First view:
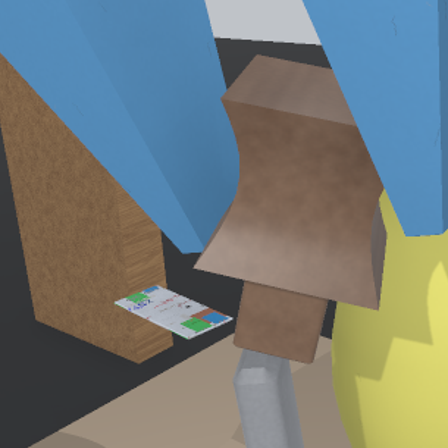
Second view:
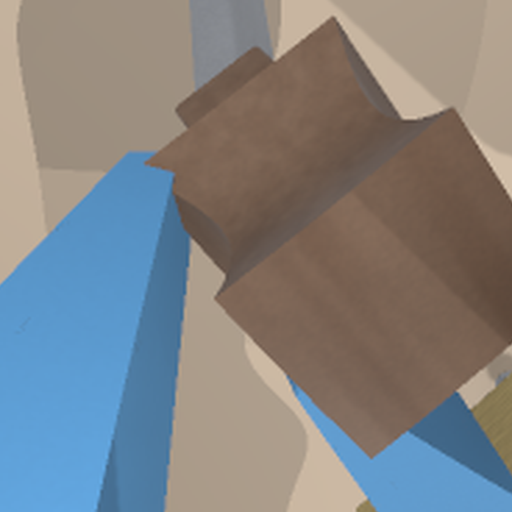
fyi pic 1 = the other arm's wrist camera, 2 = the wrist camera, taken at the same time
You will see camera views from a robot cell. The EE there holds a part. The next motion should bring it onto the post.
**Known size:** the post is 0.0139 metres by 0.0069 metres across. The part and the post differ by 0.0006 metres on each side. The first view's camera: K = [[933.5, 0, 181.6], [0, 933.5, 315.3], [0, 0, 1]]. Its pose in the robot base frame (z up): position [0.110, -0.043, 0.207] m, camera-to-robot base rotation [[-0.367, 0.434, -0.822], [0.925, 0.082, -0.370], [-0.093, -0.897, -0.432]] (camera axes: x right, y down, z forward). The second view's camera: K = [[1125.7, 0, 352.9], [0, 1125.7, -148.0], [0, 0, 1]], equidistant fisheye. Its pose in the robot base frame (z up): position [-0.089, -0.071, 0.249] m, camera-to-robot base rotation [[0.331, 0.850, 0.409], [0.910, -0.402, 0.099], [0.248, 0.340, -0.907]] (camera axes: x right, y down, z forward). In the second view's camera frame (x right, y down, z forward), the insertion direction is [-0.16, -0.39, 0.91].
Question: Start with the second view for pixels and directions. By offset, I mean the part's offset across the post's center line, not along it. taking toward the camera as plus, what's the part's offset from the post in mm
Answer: +5 mm
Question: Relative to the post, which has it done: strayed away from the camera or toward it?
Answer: toward
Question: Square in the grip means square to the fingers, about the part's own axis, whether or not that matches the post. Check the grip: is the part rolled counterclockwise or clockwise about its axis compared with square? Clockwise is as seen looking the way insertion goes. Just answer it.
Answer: Counterclockwise
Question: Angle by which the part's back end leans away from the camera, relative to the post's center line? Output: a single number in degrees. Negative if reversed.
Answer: -8.8
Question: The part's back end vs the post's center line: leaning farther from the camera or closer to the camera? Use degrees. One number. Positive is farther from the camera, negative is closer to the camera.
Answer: -8.8
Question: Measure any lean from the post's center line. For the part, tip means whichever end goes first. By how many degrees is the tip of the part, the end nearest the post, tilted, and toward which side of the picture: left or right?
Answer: 17.7° to the left
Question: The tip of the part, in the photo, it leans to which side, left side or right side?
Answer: left
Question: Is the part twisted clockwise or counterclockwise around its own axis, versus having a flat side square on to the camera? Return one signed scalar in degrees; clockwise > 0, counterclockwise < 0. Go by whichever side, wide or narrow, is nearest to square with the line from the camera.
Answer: 3.5
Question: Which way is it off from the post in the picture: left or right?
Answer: Right
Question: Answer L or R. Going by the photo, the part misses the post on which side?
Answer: R
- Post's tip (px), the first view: (258, 351)
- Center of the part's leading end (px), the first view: (280, 327)
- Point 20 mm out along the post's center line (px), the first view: (235, 230)
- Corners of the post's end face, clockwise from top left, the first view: (252, 336), (274, 335), (264, 367), (241, 368)
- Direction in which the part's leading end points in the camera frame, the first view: [-0.14, 0.87, 0.47]
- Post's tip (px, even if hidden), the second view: (246, 152)
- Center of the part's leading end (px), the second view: (257, 131)
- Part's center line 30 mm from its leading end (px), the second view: (374, 261)
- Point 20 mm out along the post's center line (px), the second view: (261, 267)
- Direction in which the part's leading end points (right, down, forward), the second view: [-0.44, -0.20, 0.88]
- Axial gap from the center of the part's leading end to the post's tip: 2 mm
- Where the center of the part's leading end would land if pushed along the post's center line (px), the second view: (255, 120)
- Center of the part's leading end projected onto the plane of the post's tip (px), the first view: (282, 339)
